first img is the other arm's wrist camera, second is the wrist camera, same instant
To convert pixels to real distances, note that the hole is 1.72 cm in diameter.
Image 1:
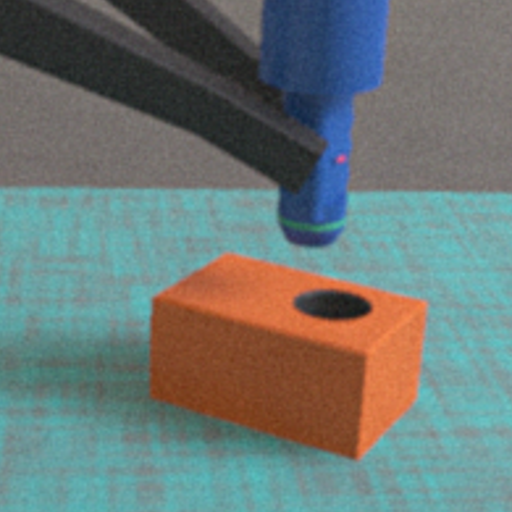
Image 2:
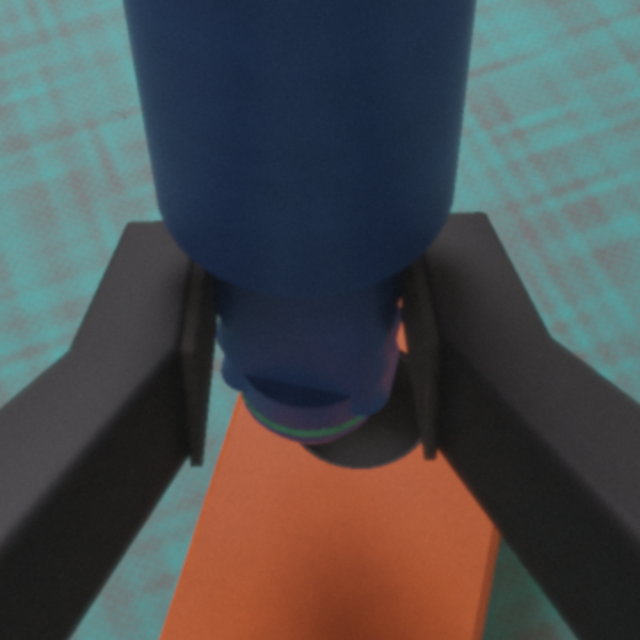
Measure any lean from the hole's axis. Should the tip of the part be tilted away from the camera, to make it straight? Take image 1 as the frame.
No
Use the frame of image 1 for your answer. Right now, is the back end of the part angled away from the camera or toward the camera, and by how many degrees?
Toward the camera, 2 degrees
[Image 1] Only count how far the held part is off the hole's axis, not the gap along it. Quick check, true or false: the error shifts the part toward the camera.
False
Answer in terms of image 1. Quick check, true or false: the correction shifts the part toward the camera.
True
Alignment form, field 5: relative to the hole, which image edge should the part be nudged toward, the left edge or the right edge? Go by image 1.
Right edge
